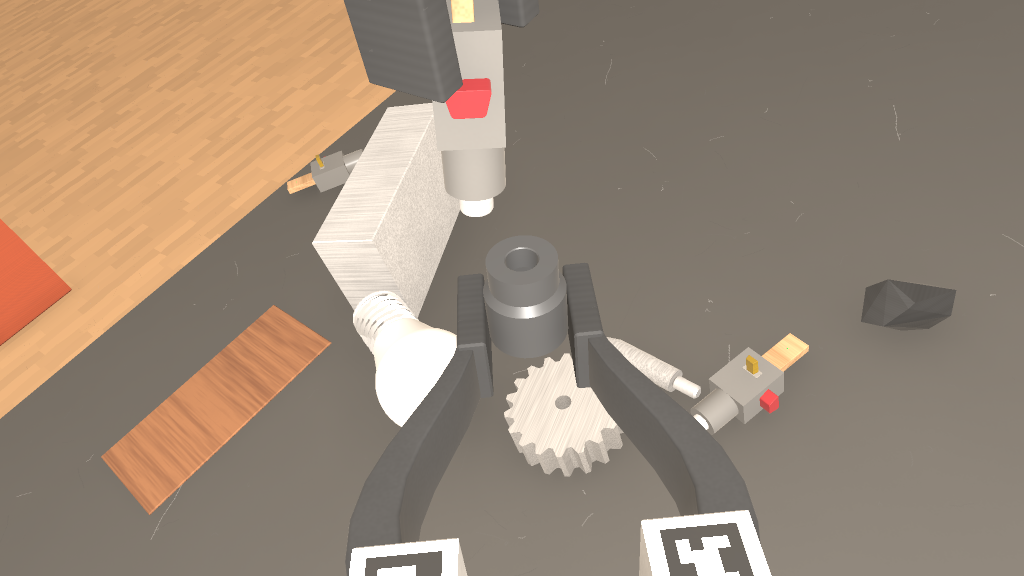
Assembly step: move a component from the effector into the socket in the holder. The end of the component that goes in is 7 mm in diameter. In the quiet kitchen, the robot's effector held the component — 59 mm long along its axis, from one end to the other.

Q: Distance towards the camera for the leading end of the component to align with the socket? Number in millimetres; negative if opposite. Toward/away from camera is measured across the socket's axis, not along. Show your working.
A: Tip at [476, 208], socket at [521, 259]
Gap along the axis ≈ 11.6 mm
Pushed straight in, it lands at [483, 249]
Its miss has a component of 14.6 px further from the camera
Scale that way ≈ 3.07 px/mm
Offset = 14.6 / 3.07 = 4.8 mm
=> 4.8

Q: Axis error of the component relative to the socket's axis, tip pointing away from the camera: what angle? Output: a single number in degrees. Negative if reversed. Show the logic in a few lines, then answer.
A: If it were straight, the component would be seen about 52° from end-on
It's seen about 57° from end-on
Its tail end leans 57 - 52 = 5° further from the camera, so its tip points nearer to the camera
=> -5

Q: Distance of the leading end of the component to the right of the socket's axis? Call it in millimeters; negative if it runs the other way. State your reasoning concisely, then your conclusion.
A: Tip at [476, 208], socket at [521, 259]
Gap along the axis ≈ 11.6 mm
Pushed straight in, it lands at [483, 249]
Its miss has a component of 37.0 px to the left
Scale that way ≈ 4.6 px/mm
Offset = 37.0 / 4.6 = 8.0 mm
=> -8.0

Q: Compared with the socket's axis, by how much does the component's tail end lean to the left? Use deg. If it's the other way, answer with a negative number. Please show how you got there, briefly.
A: Tip at [476, 208]
30 mm back along its center line: [467, 70]
If it were straight, that would be at [457, 77]
The difference has a component of 10.8 px to the right
At about 5.52 px/mm, that's 10.8 / 5.52 = 2.0 mm
Its tail end leans asin(2.0 / 30) = 4° that way, so its tip points to the left
=> -4
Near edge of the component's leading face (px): [477, 217]
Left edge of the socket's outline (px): [504, 261]
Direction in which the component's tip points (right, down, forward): [0.03, 0.77, 0.64]
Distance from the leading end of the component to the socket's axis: 9.3 mm
